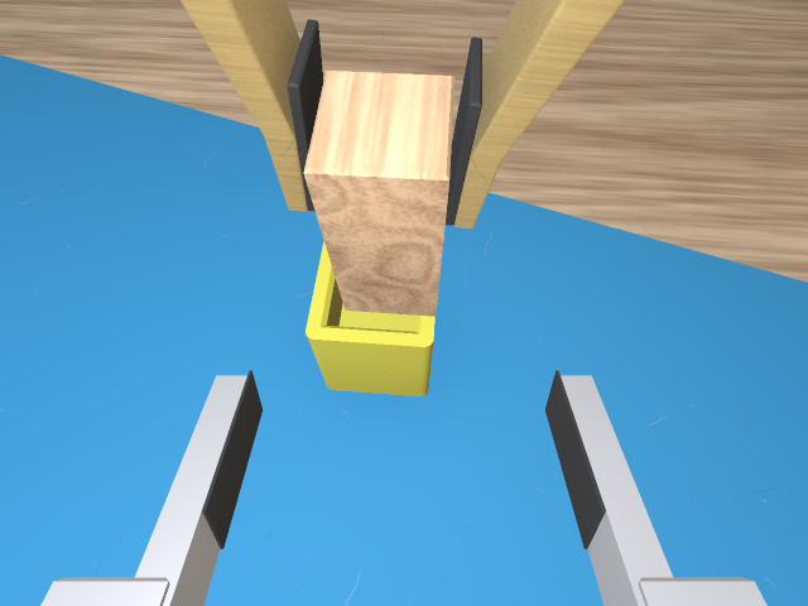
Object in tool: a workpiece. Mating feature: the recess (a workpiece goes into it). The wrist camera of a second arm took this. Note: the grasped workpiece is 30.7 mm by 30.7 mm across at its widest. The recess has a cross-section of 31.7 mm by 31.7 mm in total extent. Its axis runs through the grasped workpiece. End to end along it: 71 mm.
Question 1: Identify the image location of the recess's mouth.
[375, 288]

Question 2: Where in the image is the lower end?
[394, 274]

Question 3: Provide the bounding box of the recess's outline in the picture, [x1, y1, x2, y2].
[325, 250, 421, 329]

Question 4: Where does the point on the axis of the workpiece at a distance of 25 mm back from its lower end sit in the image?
[391, 235]

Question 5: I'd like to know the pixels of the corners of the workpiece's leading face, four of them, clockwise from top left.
[358, 237], [438, 242], [433, 315], [348, 309]

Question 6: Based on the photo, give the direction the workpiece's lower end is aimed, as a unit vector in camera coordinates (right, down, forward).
[0.02, 0.43, 0.90]

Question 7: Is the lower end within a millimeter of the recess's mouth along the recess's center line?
no

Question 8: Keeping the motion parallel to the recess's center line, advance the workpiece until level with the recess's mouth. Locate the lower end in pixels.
[395, 288]

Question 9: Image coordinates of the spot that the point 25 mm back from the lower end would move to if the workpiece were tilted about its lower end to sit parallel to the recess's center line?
[392, 229]

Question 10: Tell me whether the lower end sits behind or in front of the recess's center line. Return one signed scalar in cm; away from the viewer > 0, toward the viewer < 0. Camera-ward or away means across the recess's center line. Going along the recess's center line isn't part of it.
-0.1

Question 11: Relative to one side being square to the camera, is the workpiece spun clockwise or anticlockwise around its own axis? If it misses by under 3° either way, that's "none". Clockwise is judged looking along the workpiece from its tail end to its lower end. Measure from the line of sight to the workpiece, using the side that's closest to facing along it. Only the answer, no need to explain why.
clockwise

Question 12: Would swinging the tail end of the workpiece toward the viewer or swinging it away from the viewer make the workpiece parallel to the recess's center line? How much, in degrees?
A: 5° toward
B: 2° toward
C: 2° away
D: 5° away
D

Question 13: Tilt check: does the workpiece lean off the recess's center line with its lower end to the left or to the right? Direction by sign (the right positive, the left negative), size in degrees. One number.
1

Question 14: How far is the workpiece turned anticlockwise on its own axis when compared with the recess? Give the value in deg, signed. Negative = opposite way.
0
